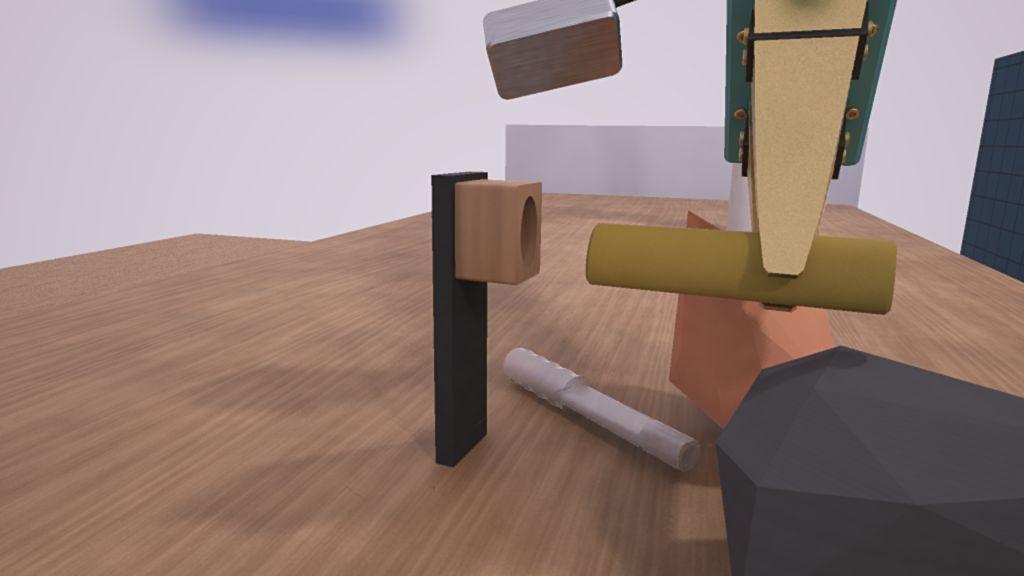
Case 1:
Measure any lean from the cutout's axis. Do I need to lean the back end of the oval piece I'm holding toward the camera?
No.
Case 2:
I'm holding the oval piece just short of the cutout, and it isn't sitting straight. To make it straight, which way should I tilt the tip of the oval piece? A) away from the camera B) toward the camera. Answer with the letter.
B
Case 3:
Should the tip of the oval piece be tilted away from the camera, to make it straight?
No
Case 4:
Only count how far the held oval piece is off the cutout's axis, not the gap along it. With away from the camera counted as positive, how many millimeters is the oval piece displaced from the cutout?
8.2 mm
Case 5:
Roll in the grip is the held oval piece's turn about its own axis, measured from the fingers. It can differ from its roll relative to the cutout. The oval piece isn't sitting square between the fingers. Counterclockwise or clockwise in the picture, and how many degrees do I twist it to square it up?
Clockwise, 25°
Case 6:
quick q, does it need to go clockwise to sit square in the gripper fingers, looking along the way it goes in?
yes
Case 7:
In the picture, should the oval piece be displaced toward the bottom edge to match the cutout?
No
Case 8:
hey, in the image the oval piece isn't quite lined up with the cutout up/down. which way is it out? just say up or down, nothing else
down
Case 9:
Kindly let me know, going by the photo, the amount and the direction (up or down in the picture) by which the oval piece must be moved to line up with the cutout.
Up, 5.2 mm
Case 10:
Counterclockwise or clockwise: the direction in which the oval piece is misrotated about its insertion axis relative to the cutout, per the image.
clockwise
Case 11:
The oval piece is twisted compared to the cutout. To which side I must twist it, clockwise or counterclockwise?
Counterclockwise
